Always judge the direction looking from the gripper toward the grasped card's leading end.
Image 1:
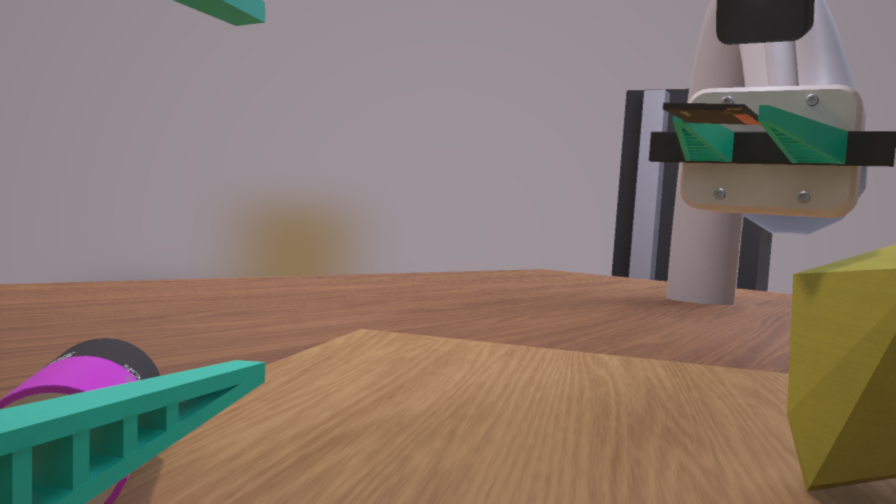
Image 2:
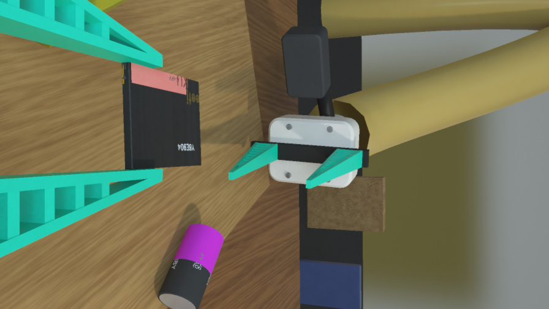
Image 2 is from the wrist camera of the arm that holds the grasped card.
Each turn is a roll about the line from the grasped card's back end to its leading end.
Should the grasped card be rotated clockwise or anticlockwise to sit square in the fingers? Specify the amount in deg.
Clockwise, 2°
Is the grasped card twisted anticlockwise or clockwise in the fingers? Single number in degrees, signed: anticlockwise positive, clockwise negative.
2
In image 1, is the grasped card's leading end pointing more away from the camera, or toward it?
Toward
